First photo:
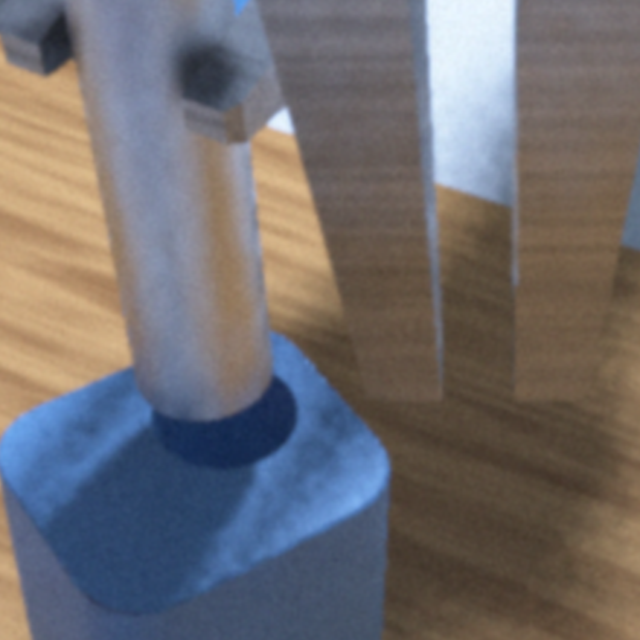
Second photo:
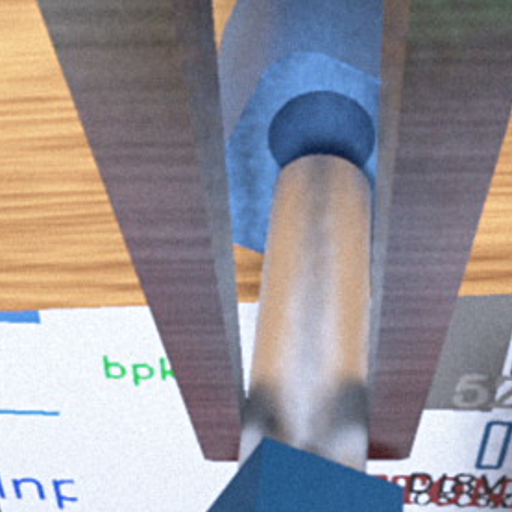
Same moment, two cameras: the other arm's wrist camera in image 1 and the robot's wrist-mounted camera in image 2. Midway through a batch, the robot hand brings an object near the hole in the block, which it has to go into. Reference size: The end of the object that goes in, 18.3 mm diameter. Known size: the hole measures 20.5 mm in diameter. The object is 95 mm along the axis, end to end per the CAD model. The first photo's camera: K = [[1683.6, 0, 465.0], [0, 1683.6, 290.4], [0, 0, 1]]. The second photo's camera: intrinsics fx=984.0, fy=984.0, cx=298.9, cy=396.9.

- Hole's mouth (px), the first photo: (225, 413)
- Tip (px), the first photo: (204, 369)
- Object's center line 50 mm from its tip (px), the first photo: (159, 63)
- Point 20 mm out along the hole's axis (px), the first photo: (219, 311)
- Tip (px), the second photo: (321, 196)
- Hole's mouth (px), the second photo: (321, 139)
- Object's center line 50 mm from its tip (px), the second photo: (307, 400)
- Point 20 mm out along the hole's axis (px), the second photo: (322, 201)
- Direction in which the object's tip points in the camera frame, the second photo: [0.06, -0.75, 0.66]
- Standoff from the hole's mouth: 12.7 mm
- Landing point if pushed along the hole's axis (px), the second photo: (321, 158)
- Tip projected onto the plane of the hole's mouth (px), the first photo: (208, 432)
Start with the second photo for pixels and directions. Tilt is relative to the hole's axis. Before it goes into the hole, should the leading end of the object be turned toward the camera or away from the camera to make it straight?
away
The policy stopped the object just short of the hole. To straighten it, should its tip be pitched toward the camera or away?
Its tip should be pitched away from the camera.
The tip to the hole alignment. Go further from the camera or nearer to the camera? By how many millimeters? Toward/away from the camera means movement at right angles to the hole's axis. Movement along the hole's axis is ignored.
Nearer, 4.1 mm
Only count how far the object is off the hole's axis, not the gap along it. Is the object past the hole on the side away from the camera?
Yes
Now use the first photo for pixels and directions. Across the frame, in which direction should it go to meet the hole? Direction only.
right
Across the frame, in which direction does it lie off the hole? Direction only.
left
